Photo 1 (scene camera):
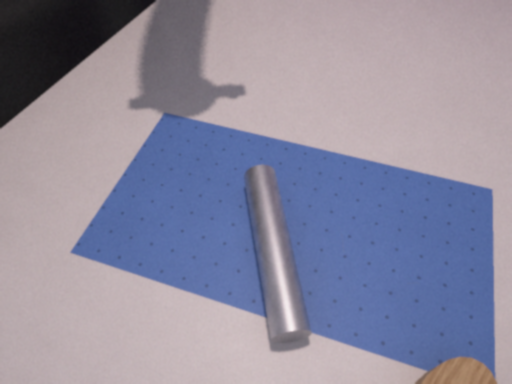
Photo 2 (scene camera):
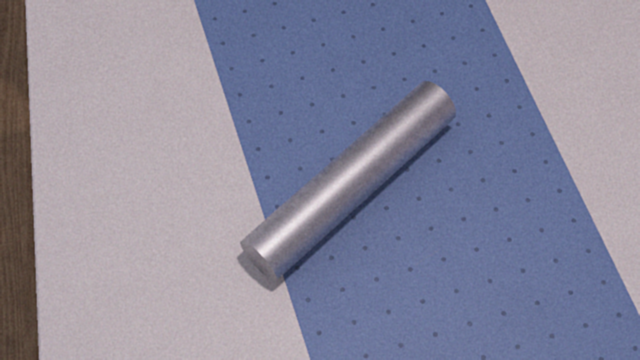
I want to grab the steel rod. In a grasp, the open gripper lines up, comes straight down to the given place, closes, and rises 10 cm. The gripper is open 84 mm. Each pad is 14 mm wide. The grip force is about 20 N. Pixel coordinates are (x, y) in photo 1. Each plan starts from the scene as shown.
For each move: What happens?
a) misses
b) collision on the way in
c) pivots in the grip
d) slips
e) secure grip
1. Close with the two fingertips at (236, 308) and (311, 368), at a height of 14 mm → d
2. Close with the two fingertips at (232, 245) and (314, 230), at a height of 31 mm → d
